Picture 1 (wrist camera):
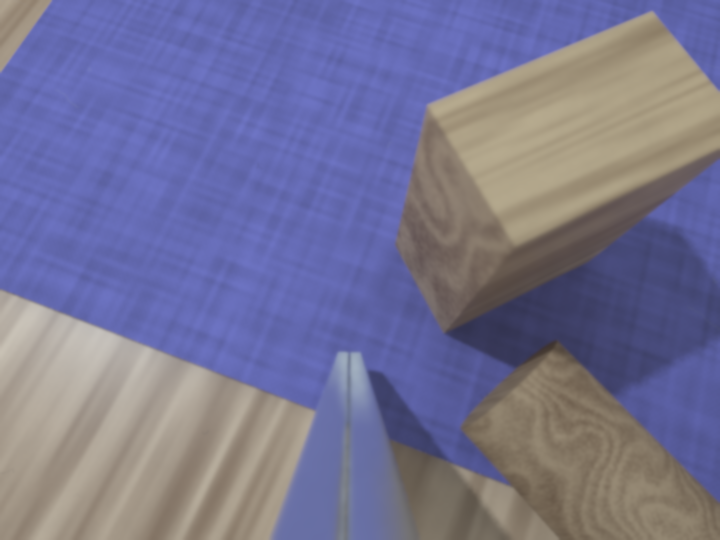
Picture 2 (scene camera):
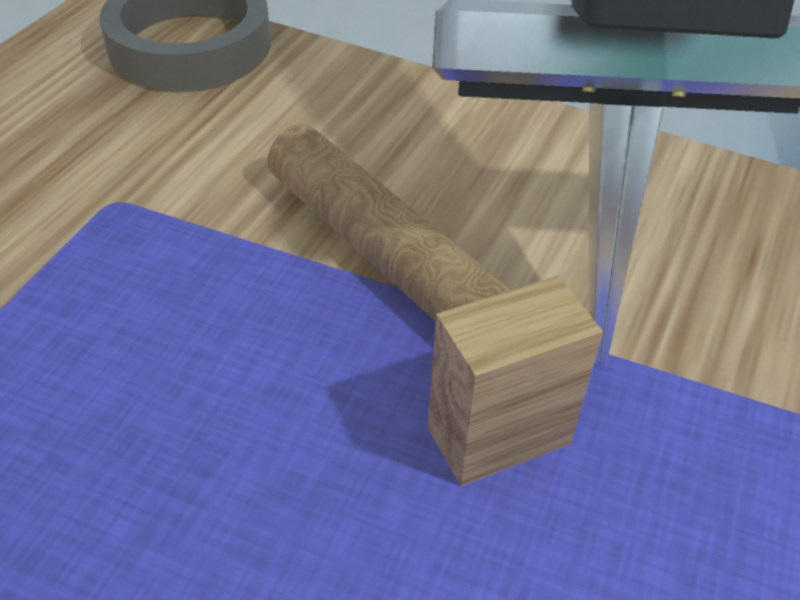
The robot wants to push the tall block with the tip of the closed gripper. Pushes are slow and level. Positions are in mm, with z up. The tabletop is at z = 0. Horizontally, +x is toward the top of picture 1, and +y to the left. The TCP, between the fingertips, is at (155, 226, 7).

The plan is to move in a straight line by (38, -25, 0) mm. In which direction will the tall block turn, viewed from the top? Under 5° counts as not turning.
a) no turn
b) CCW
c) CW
c

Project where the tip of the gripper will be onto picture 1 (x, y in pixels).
(438, 237)
